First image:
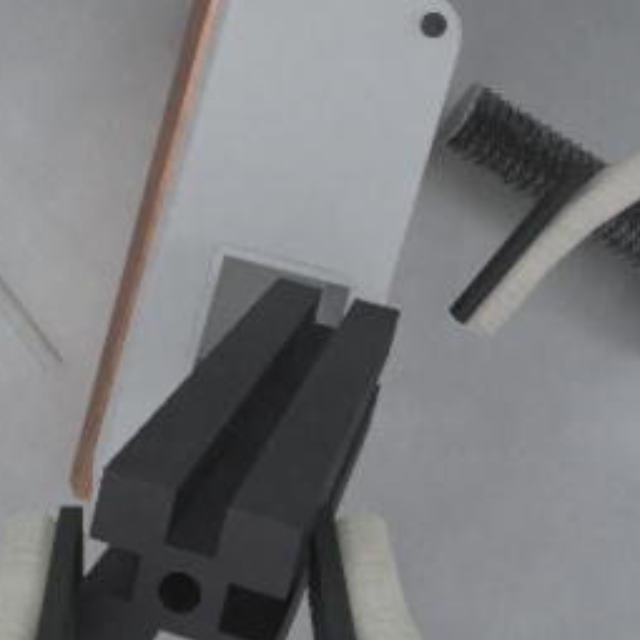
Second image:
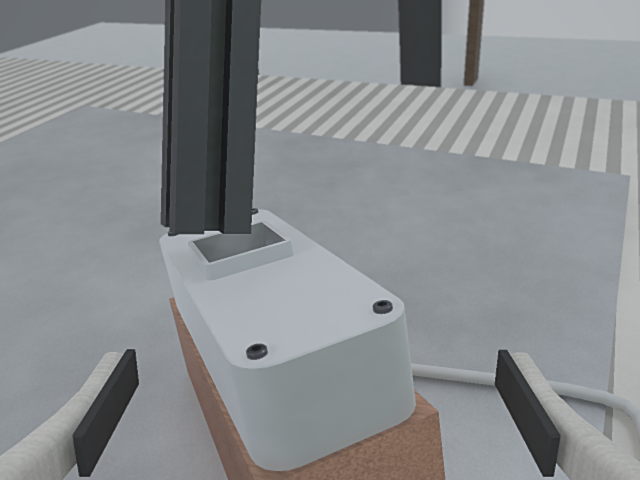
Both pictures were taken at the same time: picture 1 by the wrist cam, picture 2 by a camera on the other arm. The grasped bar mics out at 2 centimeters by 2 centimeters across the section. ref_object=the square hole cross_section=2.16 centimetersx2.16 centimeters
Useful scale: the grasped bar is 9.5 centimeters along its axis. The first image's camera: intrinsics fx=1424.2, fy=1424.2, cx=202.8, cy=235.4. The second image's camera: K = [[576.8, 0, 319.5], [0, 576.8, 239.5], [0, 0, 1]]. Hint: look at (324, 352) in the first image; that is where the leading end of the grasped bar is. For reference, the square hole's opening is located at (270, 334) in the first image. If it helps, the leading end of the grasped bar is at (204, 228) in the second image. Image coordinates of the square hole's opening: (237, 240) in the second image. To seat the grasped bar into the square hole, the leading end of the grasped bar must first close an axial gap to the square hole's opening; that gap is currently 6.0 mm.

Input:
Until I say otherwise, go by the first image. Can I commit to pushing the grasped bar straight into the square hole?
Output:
Not yet. Swing the grasped bar's rear end 17° right, pivoting on its tip. Turn it 2° clockwise, as seen from its rear end. Shift the grasped bar 8 mm left and 2 mm up in the image. Then slide it straight in.
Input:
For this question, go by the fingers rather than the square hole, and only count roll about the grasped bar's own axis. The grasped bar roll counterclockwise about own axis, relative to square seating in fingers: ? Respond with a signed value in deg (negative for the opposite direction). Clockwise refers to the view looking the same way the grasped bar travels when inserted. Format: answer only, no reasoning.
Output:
-13
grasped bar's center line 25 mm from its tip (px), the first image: (298, 395)
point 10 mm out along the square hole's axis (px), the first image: (277, 347)
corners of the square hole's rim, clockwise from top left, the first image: (224, 254), (351, 287), (314, 412), (189, 380)
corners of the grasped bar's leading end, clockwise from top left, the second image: (160, 224), (229, 224), (251, 234), (174, 234)
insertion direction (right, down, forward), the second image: [0.15, 0.93, 0.34]
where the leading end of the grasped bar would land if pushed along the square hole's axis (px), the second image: (209, 249)
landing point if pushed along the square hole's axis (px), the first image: (318, 344)
